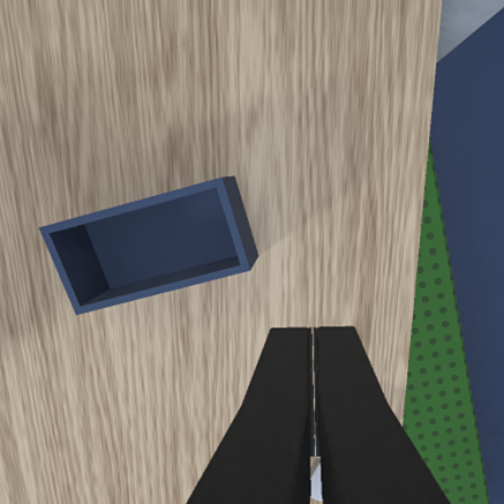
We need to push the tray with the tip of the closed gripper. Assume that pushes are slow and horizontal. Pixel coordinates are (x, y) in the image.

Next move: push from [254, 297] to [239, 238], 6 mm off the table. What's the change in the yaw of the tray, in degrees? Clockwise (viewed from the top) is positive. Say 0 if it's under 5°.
-21

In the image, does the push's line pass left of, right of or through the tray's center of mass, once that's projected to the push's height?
Right of it

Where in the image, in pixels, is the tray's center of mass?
[160, 241]

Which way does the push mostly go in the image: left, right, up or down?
up
